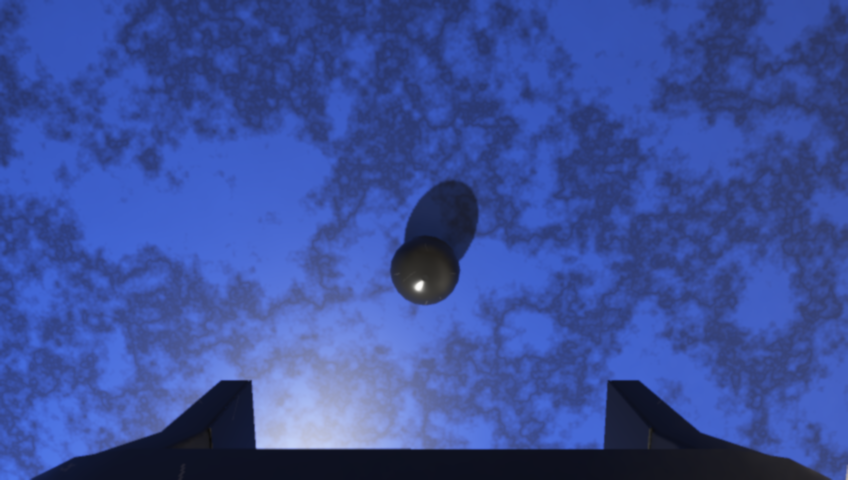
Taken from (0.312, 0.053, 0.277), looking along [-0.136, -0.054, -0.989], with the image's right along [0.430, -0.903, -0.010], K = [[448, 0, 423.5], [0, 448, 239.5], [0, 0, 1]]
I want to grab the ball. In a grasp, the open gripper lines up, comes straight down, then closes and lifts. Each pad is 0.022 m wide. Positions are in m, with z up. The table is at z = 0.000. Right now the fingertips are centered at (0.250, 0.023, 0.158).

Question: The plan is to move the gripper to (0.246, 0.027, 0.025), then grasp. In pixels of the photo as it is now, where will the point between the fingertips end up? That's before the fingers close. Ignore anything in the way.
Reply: (419, 296)

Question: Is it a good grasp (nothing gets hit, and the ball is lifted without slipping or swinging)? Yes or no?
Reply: Yes
